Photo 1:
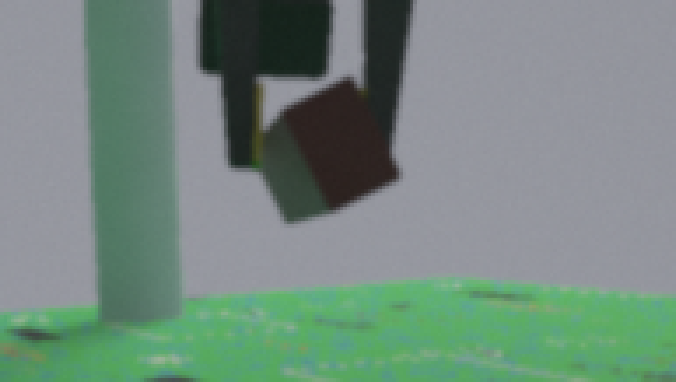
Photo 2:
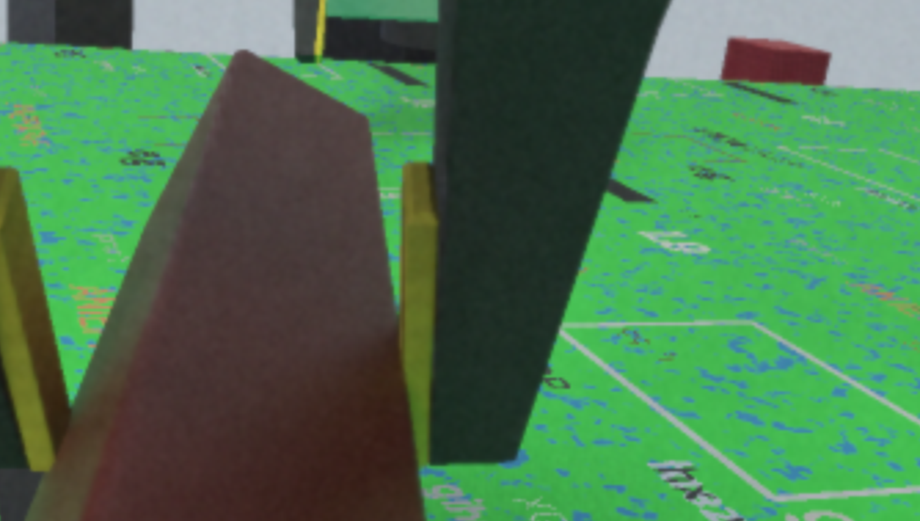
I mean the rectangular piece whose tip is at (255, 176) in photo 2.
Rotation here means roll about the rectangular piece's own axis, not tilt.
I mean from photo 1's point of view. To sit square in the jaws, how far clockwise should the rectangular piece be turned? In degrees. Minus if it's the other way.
30
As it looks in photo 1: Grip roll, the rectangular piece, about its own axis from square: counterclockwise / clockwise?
Counterclockwise
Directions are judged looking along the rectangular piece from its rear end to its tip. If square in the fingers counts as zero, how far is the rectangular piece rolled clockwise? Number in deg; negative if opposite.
30
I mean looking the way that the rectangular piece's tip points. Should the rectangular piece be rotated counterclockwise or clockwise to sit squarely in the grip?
Counterclockwise
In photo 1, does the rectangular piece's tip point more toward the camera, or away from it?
Toward
